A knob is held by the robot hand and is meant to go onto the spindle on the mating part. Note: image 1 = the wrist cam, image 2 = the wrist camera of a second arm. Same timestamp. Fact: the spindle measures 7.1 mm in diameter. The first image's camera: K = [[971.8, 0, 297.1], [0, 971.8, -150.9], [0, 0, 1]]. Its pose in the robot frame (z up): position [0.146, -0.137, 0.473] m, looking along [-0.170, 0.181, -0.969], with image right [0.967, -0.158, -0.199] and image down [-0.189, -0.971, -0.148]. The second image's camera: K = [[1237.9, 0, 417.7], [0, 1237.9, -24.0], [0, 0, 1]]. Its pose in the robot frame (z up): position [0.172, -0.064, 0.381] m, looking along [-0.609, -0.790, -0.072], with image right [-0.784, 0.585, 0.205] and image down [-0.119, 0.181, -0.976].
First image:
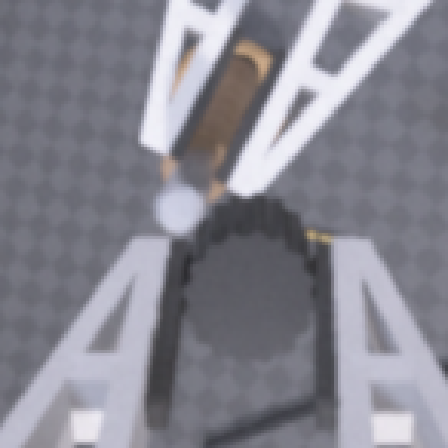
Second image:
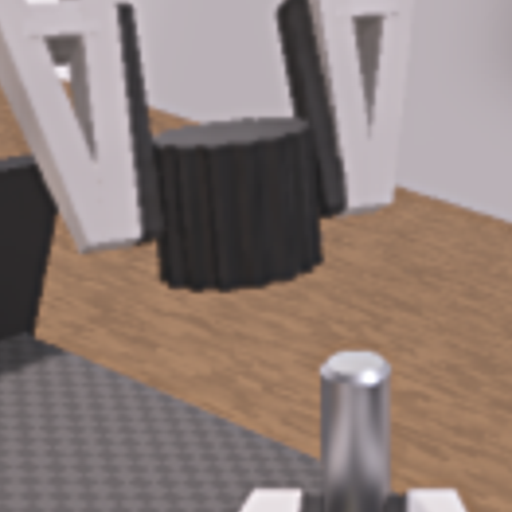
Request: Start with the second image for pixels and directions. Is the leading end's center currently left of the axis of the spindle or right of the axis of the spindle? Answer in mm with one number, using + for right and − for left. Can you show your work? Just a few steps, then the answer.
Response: Leading end at (242, 268), spindle at (355, 362)
Gap along the axis ≈ 10.8 mm
Pushed straight on, it lands at (243, 375)
Its miss has a component of 111.7 px left
Scale that way ≈ 10.07 px/mm
Offset = 111.7 / 10.07 = 11.1 mm
So: -11.1
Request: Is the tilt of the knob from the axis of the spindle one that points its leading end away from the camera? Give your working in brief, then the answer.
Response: If it were straight, the knob would be seen about 71° from end-on
It's seen about 75° from end-on
Its rear end leans 75 - 71 = 4° away from the camera, so its leading end points toward the camera
So: no
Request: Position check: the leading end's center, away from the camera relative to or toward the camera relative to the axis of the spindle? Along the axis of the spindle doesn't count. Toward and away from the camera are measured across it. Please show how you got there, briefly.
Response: The second image: leading end at (242, 268), spindle at (355, 362)
The first image: leading end at (250, 250), spindle at (178, 210)
Let g be the gap along the axis, d the offset away from the second image's camera, and s the offset to the right in the second image
s ≈ -11.1 mm
In the second image it looks 9.0 mm out along the axis: 0.92 g + 0.39 d + 0.02 s = 9.0
In the first image it looks 0.8 mm out along the axis: 0.29 g + 0.95 d + 0.04 s = 0.8
Solving: g = 10.9 mm, d = -2.0 mm
So: toward
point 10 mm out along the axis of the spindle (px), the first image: (168, 232)
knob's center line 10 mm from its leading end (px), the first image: (250, 285)
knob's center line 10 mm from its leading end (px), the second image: (233, 167)
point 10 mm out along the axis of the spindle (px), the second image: (355, 266)
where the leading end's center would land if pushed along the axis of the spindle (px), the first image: (254, 226)
